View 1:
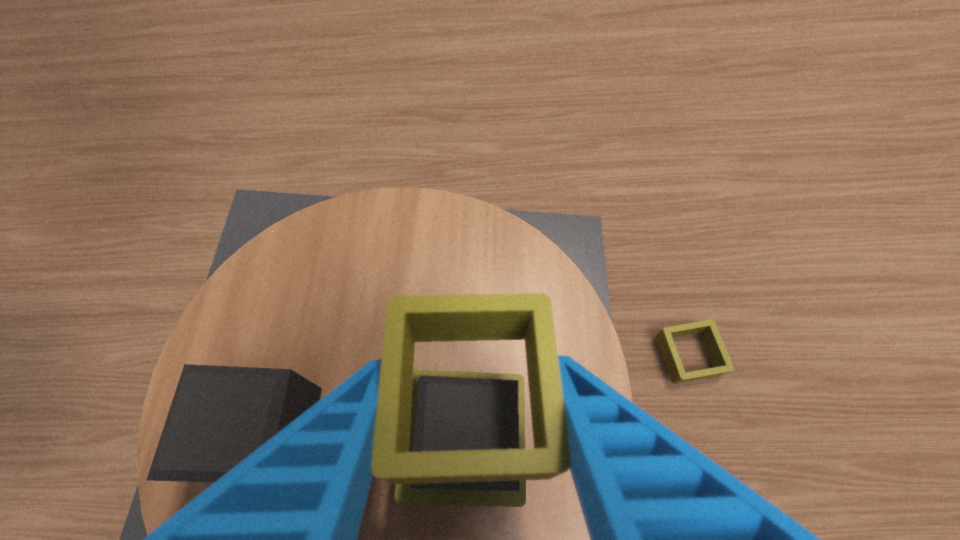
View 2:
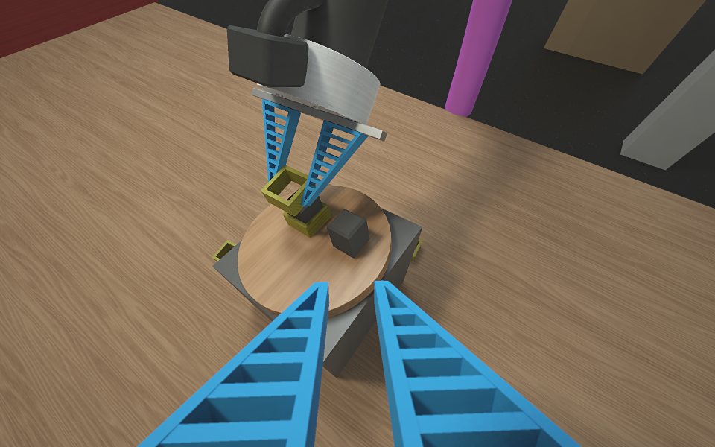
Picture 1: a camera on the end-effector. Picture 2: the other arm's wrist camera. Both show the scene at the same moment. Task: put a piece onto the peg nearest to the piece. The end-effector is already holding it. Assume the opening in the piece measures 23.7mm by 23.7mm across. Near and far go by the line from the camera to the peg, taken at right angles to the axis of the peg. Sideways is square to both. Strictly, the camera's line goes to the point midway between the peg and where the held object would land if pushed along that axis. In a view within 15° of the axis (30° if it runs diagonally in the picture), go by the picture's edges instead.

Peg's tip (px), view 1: (467, 430)
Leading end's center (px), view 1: (470, 396)
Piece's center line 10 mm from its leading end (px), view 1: (470, 383)
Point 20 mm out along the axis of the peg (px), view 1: (475, 422)
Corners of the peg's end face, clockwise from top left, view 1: (427, 383), (511, 387), (511, 480), (419, 477)
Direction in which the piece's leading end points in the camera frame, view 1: [-0.01, 0.51, 0.86]
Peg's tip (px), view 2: (300, 197)
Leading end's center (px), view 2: (293, 195)
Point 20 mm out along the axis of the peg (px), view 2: (293, 180)
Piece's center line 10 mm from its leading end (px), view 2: (288, 188)
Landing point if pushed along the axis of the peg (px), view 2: (295, 202)
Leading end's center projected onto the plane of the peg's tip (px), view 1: (468, 401)
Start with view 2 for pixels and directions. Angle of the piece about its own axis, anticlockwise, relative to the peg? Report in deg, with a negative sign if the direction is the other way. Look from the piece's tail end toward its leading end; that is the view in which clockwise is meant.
3
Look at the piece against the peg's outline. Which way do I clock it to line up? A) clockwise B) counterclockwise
A
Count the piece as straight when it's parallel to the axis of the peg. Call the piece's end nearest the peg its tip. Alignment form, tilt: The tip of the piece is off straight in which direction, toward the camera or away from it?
The tip is off straight by 7° away from the camera.
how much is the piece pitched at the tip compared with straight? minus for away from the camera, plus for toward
-7°
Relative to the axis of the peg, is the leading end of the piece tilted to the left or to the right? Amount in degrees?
3° right
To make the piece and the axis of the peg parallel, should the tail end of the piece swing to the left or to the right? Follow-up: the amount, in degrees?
3° right
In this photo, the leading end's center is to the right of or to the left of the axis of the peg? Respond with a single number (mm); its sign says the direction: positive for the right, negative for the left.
-5
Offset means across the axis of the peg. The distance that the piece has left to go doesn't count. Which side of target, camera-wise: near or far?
Near.
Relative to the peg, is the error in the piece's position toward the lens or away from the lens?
Toward the lens
